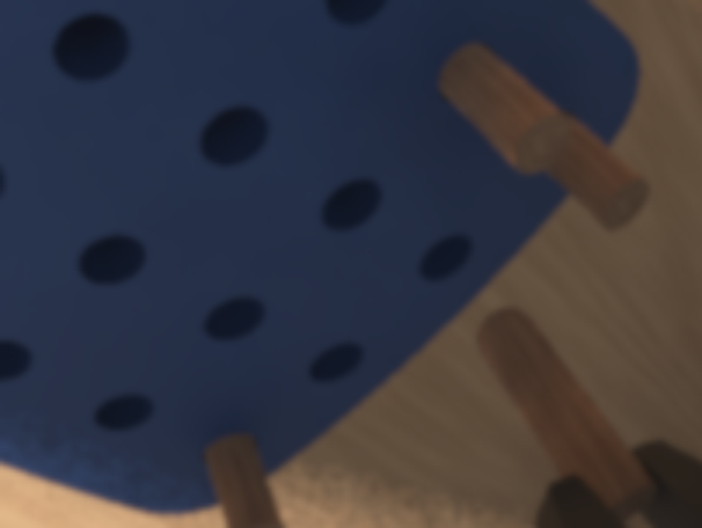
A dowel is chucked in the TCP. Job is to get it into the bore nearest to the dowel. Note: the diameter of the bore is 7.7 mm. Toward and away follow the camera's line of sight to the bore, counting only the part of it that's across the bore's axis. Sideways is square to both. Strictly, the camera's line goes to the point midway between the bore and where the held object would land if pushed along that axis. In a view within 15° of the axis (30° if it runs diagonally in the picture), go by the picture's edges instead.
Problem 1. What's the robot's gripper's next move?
It's lined up and straight, so slide it straight in.
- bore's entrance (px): [446, 258]
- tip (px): [493, 318]
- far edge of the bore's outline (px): [456, 271]
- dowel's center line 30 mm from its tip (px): [618, 497]
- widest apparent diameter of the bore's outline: 62 px
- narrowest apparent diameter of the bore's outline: 35 px
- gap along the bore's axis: 12.6 mm
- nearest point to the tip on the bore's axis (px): [490, 319]
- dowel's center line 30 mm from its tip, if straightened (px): [621, 495]
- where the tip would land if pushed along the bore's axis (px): [448, 257]
